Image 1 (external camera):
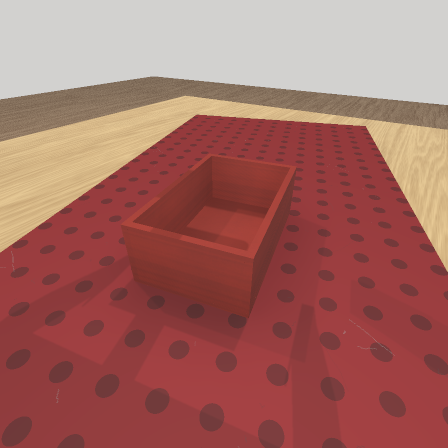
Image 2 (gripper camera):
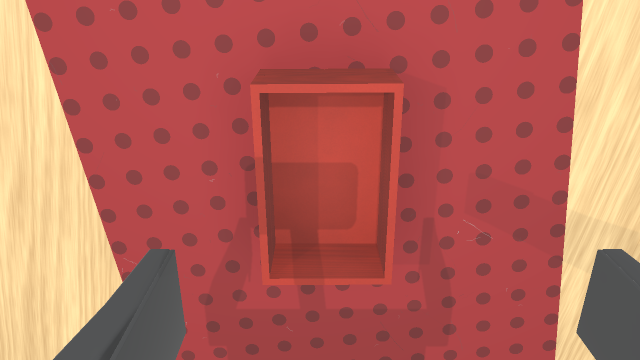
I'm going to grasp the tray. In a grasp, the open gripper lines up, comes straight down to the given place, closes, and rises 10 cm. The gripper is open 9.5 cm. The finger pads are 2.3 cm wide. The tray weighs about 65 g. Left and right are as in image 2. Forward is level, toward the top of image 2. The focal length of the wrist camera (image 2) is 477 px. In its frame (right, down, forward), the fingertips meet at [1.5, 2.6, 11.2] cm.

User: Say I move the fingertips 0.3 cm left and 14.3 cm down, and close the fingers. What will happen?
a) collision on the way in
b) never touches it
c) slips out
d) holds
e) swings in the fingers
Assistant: d

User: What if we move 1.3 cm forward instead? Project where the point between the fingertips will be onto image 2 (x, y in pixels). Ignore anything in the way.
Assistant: [386, 245]

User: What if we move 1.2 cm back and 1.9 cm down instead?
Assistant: [372, 286]

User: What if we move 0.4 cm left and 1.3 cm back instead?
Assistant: [362, 335]
